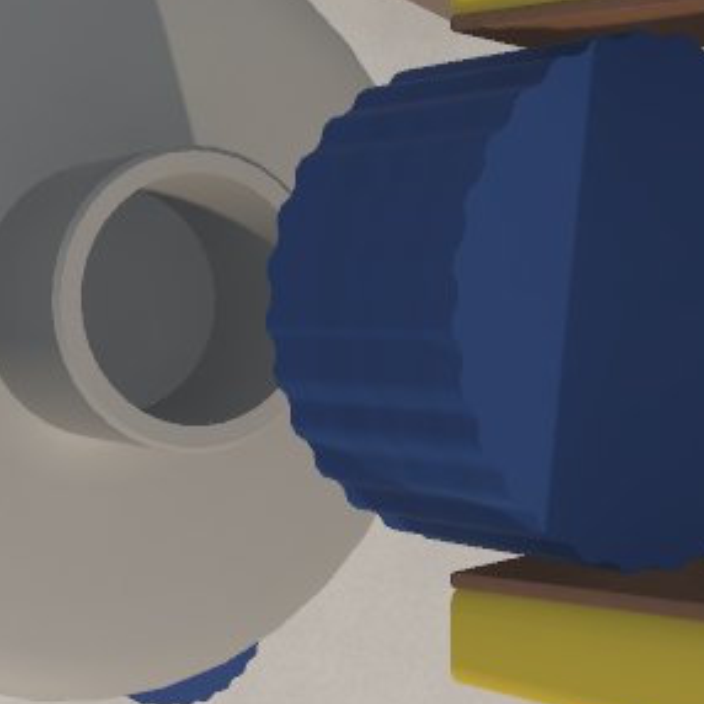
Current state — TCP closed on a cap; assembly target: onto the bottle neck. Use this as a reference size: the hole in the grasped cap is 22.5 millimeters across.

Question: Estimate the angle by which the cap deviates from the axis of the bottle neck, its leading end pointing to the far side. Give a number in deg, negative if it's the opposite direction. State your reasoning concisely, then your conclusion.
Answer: If it were straight, the cap would be seen about 37° from end-on
It's seen about 45° from end-on
Its back end leans 45 - 37 = 8° to the far side, so its leading end points to the near side
Answer: -8
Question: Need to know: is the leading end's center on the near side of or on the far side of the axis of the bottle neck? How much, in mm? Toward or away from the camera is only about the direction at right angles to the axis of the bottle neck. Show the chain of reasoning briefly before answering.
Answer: Leading end at [456, 301], bottle neck at [198, 299]
Gap along the axis ≈ 19.2 mm
Pushed straight on, it lands at [273, 302]
Its miss has a component of 75.0 px to the far side
Scale that way ≈ 13.32 px/mm
Offset = 75.0 / 13.32 = 5.6 mm
Answer: far side, 5.6 mm
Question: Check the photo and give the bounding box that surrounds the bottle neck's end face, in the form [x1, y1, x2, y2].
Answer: [61, 151, 329, 447]
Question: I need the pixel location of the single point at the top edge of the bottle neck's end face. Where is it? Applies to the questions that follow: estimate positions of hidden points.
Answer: [196, 150]
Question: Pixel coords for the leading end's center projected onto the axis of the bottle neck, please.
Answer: [368, 297]
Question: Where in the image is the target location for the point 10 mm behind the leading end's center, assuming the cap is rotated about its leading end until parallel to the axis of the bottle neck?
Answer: [583, 301]
